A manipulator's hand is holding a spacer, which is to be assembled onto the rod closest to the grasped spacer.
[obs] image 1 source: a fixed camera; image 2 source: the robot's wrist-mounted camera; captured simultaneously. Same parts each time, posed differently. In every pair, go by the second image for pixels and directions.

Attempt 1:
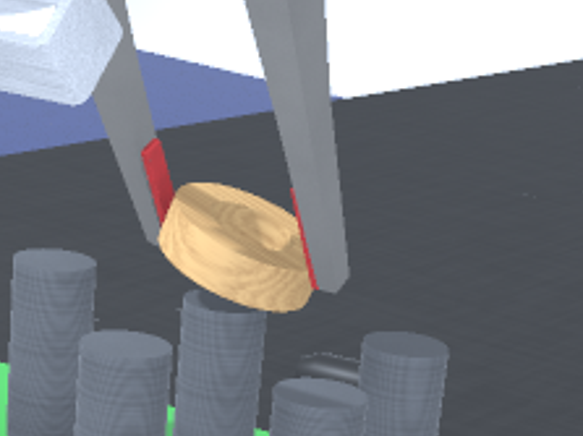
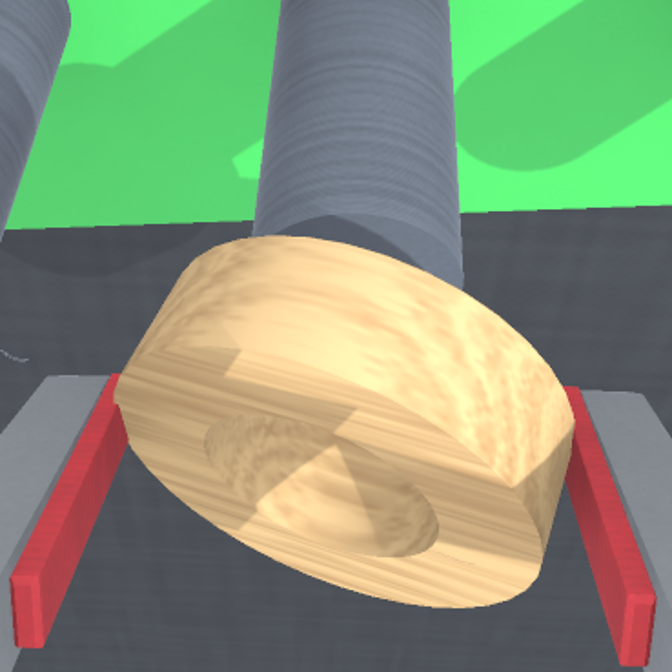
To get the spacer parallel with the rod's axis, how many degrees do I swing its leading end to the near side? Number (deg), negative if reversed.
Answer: -2

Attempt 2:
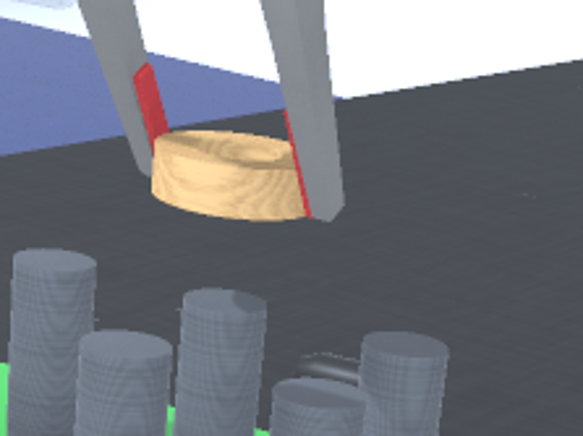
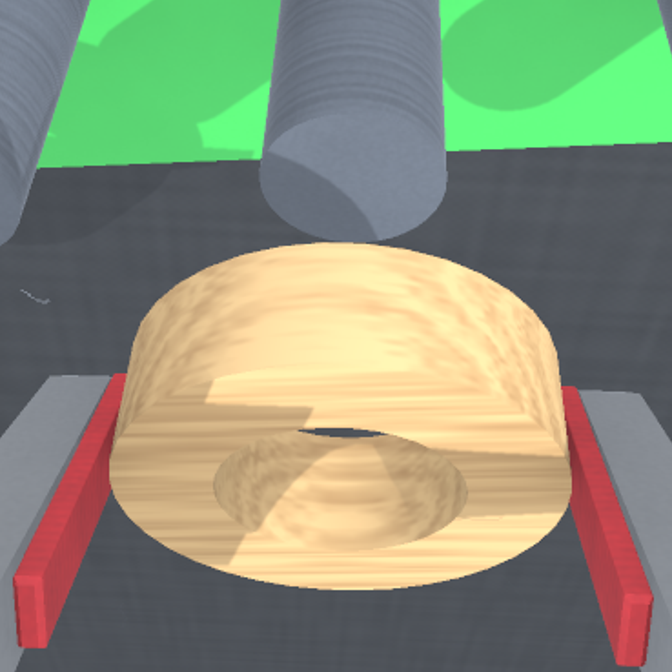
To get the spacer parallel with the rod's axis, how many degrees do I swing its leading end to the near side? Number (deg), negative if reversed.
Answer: 0
